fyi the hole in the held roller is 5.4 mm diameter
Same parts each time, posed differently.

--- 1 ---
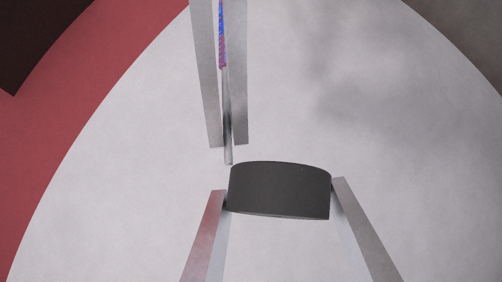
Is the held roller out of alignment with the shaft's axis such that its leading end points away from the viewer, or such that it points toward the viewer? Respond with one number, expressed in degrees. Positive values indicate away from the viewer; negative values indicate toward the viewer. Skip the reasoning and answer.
-1

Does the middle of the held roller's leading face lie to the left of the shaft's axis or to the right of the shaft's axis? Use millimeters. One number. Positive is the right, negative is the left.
24
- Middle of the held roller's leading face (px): (281, 173)
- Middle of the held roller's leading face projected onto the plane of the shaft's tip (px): (279, 159)
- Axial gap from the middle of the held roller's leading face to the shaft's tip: 7 mm

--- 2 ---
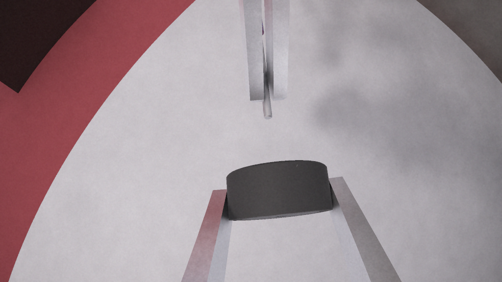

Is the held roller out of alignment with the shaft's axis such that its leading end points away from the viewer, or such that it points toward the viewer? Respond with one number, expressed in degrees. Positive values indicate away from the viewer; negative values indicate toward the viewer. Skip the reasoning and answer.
0

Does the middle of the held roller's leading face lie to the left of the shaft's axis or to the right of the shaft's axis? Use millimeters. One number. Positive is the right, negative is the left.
1
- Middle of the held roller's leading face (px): (276, 173)
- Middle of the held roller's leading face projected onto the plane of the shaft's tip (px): (270, 118)
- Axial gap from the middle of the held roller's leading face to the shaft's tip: 28 mm

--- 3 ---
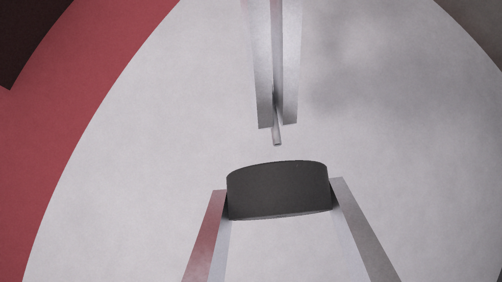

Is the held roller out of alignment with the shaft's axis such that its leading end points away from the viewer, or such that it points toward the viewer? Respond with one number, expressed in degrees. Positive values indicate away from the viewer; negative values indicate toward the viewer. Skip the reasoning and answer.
5

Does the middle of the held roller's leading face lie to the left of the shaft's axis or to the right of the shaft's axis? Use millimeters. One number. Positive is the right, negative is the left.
-2
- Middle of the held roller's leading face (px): (276, 173)
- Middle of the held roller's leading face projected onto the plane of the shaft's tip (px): (272, 146)
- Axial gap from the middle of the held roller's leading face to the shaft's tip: 13 mm

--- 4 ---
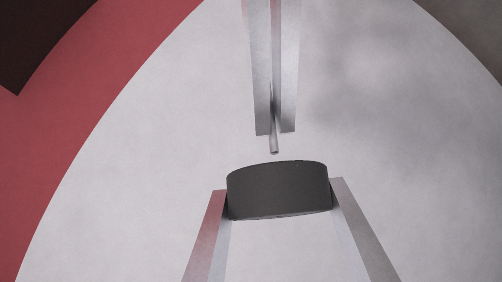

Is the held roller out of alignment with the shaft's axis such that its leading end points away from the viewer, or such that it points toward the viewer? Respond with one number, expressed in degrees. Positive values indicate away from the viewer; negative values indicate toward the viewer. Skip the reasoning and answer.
0

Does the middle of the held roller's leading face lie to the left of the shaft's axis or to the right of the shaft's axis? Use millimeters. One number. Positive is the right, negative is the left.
0
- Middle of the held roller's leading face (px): (276, 173)
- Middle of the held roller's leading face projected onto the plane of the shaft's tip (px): (274, 153)
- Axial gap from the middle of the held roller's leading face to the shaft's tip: 10 mm

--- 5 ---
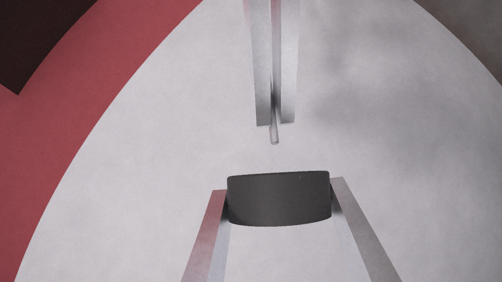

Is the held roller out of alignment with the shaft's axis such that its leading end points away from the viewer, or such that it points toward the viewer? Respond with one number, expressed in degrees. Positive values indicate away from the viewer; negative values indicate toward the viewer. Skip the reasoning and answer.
-9

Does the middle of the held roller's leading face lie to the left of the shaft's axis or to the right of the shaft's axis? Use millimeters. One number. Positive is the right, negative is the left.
0
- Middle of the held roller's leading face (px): (278, 174)
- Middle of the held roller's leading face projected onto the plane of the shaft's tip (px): (274, 142)
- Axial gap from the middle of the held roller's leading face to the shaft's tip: 16 mm

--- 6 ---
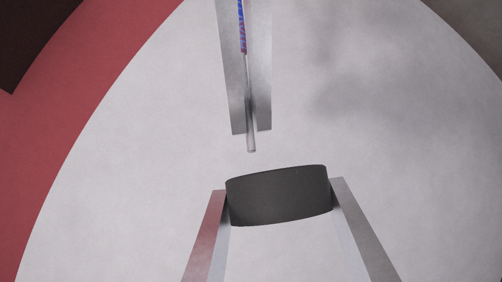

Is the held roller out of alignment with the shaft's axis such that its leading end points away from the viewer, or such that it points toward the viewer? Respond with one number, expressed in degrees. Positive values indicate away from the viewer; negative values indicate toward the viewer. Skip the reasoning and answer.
-4

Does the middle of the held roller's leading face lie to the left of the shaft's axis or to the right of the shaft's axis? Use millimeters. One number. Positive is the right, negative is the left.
10
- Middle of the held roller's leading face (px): (275, 174)
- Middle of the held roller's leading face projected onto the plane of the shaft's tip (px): (272, 149)
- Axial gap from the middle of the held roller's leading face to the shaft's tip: 12 mm

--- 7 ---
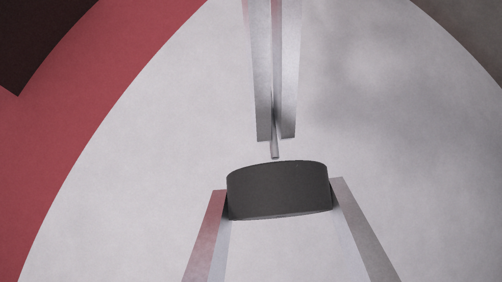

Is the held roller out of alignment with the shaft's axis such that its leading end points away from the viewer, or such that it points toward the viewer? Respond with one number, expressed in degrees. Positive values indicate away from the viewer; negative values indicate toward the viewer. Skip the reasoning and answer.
0

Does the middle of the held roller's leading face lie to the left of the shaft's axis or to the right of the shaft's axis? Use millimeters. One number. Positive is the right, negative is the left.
0
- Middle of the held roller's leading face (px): (276, 173)
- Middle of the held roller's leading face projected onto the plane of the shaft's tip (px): (274, 156)
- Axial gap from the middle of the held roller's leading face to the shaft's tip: 8 mm

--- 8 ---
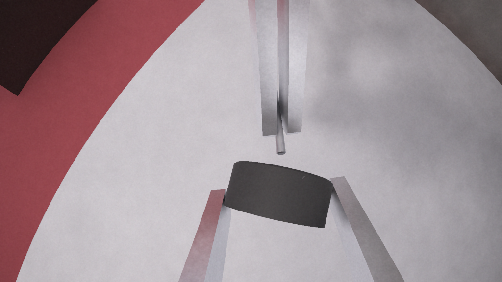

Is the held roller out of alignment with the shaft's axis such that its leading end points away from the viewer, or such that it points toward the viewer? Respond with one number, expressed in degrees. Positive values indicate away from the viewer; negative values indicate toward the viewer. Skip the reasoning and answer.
-4

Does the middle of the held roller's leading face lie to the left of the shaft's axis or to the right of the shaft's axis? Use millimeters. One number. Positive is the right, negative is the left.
0
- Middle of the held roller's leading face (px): (283, 174)
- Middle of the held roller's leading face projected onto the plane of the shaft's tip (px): (281, 154)
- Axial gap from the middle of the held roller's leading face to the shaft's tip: 10 mm
